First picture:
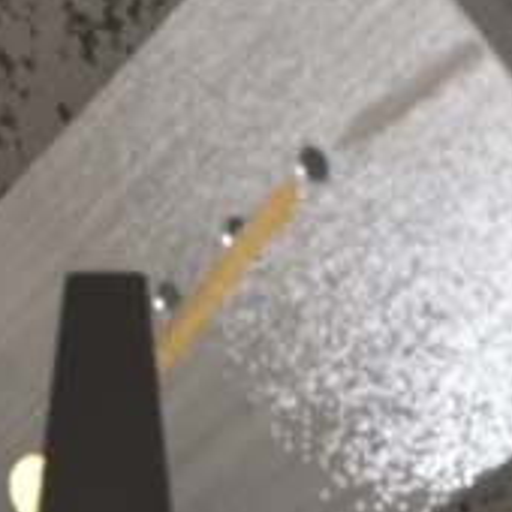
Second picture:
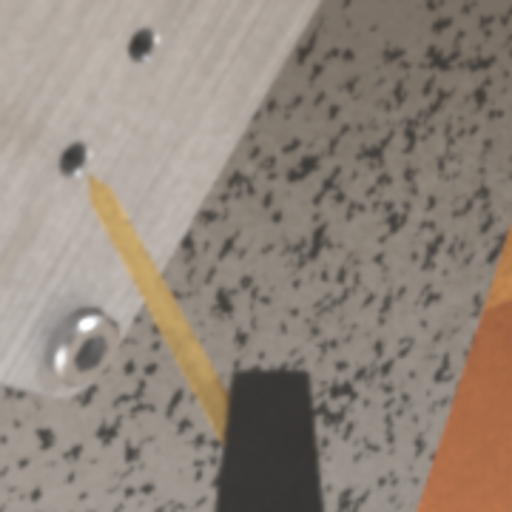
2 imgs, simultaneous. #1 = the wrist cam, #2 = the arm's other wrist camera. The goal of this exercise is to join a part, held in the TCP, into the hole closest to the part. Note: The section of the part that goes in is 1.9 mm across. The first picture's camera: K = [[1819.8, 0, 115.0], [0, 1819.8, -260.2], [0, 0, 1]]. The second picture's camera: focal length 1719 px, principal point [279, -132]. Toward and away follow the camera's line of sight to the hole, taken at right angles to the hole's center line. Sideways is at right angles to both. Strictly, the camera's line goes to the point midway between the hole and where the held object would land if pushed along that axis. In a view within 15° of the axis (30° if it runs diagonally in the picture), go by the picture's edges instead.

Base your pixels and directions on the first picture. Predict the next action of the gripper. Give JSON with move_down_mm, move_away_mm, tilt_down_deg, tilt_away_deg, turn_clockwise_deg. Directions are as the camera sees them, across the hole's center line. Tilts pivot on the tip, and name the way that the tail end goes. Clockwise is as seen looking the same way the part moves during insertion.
{"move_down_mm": -0.5, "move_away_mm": 0.4, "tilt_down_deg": -11, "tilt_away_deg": 15, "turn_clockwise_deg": 0}
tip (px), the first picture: [297, 180]
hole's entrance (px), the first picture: [312, 165]
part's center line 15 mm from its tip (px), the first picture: [231, 262]
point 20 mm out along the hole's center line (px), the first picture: [144, 247]
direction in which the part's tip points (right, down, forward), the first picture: [0.39, -0.16, 0.91]
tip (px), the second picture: [90, 176]
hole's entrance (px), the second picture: [75, 159]
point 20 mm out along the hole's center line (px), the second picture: [236, 279]
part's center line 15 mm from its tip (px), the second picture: [152, 287]
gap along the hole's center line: 2.9 mm
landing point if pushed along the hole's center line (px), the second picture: [69, 160]
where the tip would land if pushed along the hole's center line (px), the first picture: [318, 170]
